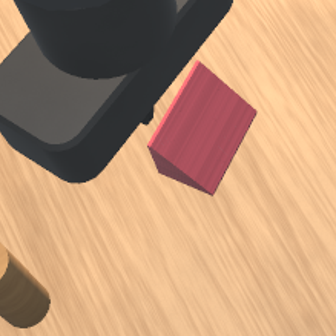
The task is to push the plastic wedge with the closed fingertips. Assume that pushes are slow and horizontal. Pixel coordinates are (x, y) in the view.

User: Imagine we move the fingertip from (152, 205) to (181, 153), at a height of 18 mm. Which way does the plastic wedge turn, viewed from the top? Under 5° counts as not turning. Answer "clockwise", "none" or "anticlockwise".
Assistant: none
